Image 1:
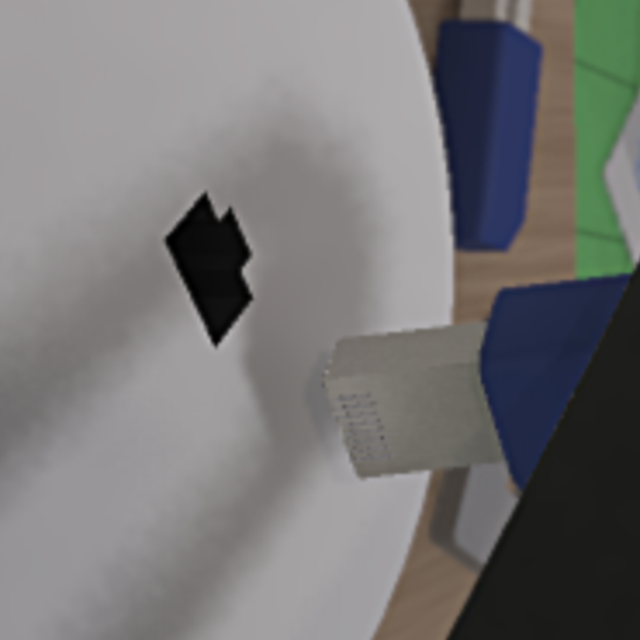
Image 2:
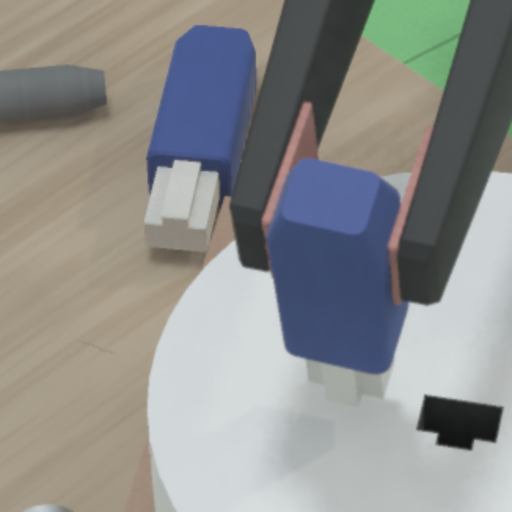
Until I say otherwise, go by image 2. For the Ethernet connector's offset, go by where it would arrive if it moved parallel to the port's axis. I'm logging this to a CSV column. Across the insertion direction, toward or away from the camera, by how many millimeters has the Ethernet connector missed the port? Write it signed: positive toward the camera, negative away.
-2.3
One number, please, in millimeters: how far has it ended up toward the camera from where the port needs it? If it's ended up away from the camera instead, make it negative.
-2.3 mm
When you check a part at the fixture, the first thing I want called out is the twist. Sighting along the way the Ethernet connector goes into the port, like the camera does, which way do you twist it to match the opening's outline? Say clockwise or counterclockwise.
counterclockwise
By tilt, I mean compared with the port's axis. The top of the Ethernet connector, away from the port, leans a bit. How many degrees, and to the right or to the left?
2.9° to the left
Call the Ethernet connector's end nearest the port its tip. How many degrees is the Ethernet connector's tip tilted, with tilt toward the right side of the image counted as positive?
2.9°
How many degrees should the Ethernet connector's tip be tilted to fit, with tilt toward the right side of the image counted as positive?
-2.9°
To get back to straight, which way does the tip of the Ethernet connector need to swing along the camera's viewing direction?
Toward the camera
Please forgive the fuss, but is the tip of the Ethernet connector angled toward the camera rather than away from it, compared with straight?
No
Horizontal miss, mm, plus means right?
-16.4 mm
